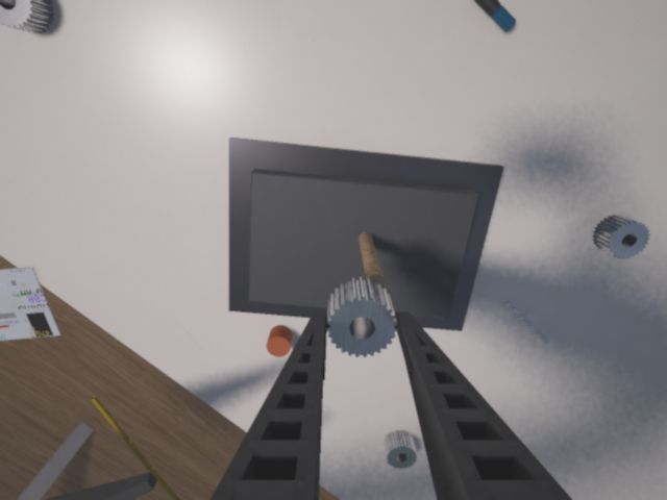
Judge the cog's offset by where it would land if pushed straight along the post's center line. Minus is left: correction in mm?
8.3 mm
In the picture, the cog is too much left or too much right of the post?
Too much left
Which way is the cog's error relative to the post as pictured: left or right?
Left
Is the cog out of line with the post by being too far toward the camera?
Yes
